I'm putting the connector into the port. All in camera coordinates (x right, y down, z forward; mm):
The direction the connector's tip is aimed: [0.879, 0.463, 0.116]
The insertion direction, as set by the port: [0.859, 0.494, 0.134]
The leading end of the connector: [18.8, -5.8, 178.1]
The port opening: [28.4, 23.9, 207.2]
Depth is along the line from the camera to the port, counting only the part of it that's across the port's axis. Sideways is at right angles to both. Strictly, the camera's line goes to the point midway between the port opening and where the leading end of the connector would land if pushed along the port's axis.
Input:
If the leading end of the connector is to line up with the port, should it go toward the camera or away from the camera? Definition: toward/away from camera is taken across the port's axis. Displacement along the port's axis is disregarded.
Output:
away
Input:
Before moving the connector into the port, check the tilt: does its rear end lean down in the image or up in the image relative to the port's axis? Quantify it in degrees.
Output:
down, 2 deg
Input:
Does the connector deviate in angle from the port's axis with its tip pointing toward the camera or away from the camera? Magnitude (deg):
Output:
toward, 1 deg
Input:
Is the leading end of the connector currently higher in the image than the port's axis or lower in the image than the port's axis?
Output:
higher
